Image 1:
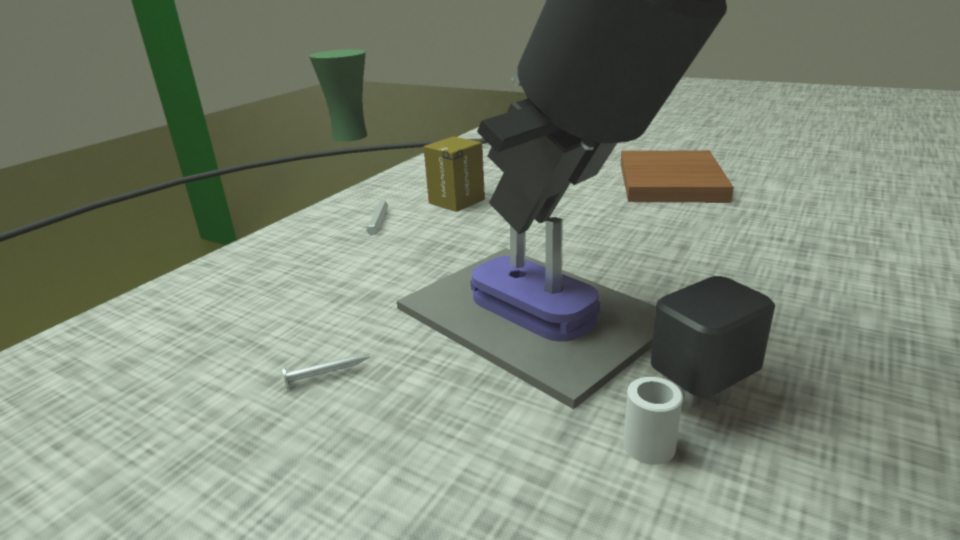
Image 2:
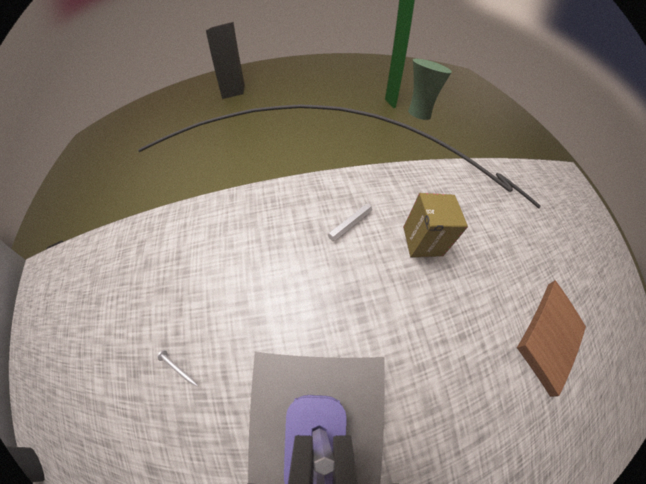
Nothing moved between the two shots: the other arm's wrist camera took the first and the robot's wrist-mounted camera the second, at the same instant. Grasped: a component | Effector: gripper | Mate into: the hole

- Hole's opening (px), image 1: (517, 273)
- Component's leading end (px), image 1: (517, 265)
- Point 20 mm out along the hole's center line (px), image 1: (516, 236)
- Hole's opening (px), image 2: (319, 432)
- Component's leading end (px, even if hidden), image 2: (319, 435)
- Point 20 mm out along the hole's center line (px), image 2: (318, 443)
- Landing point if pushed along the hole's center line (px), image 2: (319, 432)
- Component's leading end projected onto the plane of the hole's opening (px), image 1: (517, 273)

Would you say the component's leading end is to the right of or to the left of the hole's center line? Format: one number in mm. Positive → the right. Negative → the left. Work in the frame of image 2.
0.2

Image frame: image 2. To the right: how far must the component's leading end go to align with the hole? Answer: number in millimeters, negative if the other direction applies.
-0.2

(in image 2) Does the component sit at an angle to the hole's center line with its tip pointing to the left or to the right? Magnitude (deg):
Left, 3 degrees

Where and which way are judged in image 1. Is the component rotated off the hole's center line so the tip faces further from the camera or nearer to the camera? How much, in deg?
Nearer, 2 degrees
